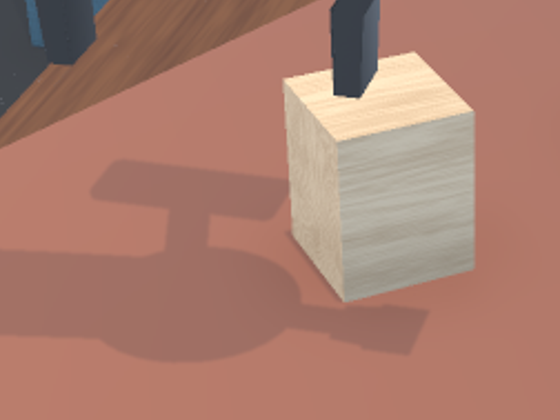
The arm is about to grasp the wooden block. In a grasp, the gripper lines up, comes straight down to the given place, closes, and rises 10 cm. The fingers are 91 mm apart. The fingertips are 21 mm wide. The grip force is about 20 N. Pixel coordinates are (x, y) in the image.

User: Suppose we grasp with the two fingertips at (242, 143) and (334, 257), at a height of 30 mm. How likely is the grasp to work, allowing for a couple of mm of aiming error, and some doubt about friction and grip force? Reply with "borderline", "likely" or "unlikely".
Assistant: borderline
